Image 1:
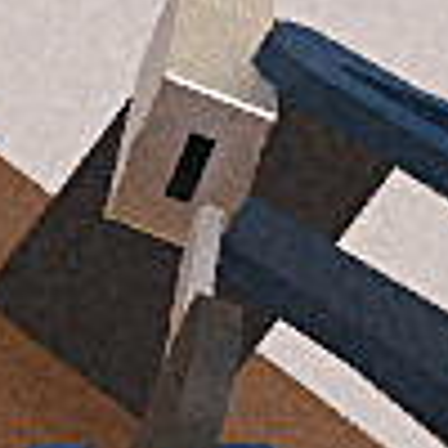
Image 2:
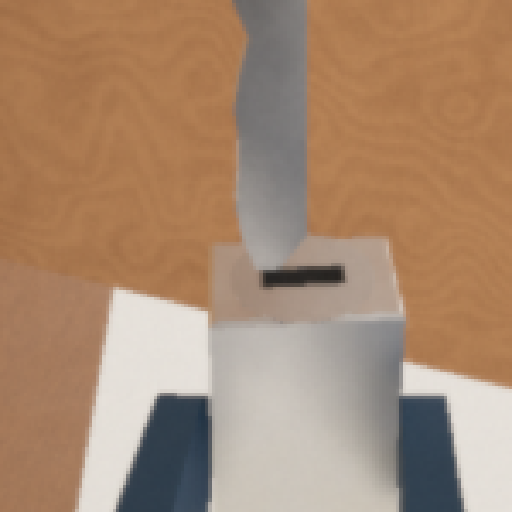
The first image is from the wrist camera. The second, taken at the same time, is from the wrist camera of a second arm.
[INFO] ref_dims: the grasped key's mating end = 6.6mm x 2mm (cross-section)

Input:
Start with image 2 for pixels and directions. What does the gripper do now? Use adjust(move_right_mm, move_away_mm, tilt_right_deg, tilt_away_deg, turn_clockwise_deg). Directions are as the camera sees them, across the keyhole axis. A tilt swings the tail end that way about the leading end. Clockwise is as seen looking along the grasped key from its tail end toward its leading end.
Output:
adjust(3.0, 3.1, 1, -2, 2)
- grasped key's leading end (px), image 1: [203, 223]
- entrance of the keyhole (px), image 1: [190, 168]
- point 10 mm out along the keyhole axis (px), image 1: [185, 210]
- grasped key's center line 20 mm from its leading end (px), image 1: [186, 324]
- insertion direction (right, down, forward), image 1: [0.02, -0.22, 0.97]
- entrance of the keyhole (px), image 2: [303, 276]
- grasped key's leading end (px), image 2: [267, 262]
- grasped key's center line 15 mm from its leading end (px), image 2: [264, 97]
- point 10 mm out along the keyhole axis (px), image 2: [304, 176]
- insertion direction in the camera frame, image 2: [-0.03, 0.92, 0.39]
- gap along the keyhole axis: 4 mm
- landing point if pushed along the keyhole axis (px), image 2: [267, 299]
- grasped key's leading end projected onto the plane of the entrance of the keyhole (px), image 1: [205, 207]
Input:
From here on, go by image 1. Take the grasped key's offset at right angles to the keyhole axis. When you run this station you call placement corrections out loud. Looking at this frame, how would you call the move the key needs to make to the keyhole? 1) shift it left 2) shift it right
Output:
1
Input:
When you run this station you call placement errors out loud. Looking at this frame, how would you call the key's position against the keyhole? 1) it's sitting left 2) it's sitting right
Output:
2
